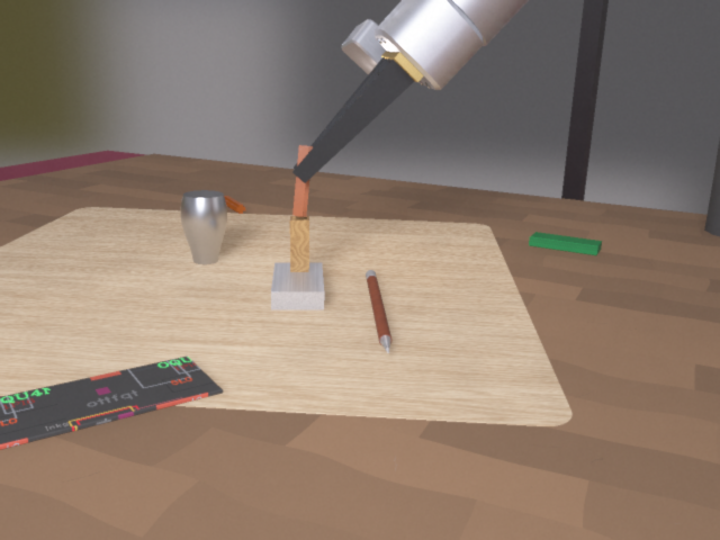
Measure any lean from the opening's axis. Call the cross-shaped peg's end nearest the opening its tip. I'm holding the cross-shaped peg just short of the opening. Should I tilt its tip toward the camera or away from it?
Away from the camera.

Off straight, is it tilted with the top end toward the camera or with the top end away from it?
Top away

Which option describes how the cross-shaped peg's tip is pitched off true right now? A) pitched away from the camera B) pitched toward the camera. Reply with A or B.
B

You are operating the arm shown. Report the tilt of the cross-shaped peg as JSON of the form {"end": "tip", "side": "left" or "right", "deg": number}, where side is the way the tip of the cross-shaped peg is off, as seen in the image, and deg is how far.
{"end": "tip", "side": "left", "deg": 5.1}

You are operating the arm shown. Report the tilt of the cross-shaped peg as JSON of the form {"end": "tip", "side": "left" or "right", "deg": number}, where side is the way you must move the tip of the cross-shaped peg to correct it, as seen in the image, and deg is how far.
{"end": "tip", "side": "right", "deg": 5.1}

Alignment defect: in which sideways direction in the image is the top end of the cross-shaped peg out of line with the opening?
Right
